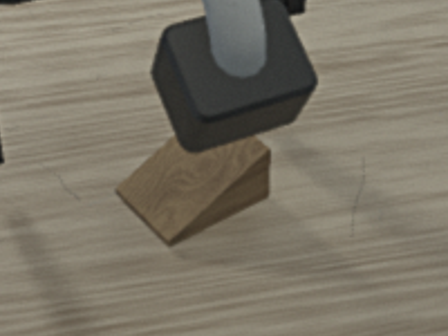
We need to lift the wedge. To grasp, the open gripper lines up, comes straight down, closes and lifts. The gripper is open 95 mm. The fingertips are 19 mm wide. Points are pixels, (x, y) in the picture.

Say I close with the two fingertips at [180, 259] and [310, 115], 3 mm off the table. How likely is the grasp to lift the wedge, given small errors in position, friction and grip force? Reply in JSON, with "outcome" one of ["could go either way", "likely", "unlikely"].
{"outcome": "could go either way"}
